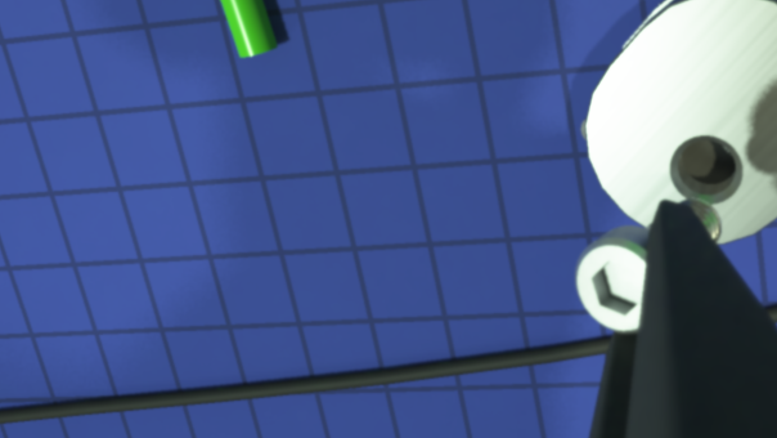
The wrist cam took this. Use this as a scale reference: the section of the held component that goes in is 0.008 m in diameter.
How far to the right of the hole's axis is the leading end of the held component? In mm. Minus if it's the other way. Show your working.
Leading end at [696, 223], hole at [706, 170]
Gap along the axis ≈ 21.0 mm
Pushed straight in, it lands at [712, 173]
Its miss has a component of 6.6 px right
Scale that way ≈ 6.35 px/mm
Offset = 6.6 / 6.35 = 1.0 mm
Final answer: +1.0

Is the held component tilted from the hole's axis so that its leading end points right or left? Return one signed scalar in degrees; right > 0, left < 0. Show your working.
Leading end at [696, 223]
20 mm back along its center line: [635, 273]
If it were straight, that would be at [678, 285]
The difference has a component of 44.7 px left
At about 8.09 px/mm, that's 44.7 / 8.09 = 5.5 mm
Its rear end leans asin(5.5 / 20) = 16° that way, so its leading end points right
Final answer: +16
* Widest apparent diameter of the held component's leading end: 55 px
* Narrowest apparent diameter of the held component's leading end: 47 px
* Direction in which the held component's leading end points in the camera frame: [0.44, -0.27, 0.86]
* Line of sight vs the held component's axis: 30°
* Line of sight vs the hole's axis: 20°
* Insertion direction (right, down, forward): [0.18, -0.34, 0.92]
